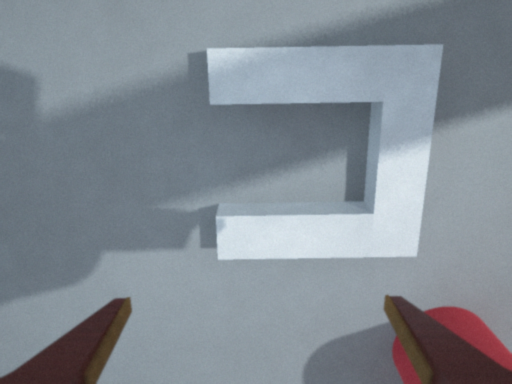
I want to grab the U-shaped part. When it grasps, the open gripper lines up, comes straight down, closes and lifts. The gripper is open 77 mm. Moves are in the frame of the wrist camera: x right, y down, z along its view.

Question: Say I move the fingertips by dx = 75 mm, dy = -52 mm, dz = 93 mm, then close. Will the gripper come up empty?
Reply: No.

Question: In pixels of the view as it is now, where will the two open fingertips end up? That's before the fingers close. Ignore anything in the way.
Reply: (324, 158) and (466, 157)

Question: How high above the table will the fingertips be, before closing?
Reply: 12 mm

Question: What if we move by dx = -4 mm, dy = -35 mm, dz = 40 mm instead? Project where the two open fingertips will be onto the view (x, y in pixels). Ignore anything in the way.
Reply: (152, 189) and (341, 187)

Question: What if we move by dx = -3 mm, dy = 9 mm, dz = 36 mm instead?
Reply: (154, 301) and (347, 299)

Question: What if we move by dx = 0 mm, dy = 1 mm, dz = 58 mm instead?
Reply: (172, 269) and (341, 268)

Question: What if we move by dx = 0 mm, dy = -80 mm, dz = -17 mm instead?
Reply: (111, 16) and (405, 13)

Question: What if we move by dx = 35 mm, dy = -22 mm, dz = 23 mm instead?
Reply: (246, 226) and (457, 224)

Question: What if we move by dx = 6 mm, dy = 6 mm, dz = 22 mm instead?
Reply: (166, 304) and (380, 302)
